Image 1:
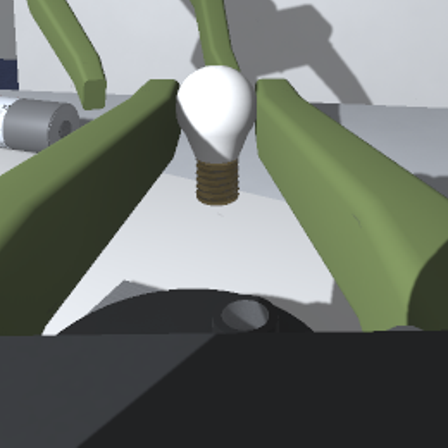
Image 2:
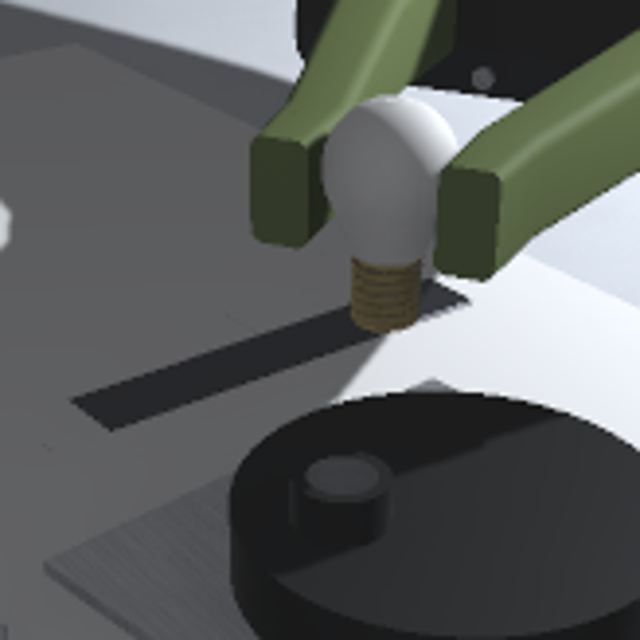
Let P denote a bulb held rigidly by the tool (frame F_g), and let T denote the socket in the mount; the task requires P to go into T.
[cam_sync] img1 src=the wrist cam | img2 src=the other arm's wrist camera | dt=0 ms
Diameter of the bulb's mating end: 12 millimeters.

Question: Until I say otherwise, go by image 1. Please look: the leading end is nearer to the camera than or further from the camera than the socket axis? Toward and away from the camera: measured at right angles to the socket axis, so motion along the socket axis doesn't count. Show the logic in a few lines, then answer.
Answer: Image 1: leading end at [217, 197], socket at [245, 314]
Image 2: leading end at [384, 318], socket at [342, 475]
Let g be the gap along the axis, d the offset away from image 1's camera, and s the offset to the right in image 1
s ≈ -7.5 mm
In image 1 it looks 29.0 mm out along the axis: 0.82 g + 0.57 d + 0.01 s = 29.0
In image 2 it looks 26.4 mm out along the axis: 0.85 g - 0.49 d + 0.18 s = 26.4
Solving: g = 33.9 mm, d = 2.2 mm
=> further
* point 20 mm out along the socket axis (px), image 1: [245, 248]
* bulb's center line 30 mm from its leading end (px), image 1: [216, 90]
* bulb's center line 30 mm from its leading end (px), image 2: [392, 141]
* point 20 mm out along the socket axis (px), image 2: [345, 377]
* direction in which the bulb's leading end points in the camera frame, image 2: [-0.02, 0.82, 0.58]
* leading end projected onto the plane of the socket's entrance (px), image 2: [376, 490]
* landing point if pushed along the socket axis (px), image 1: [218, 309]
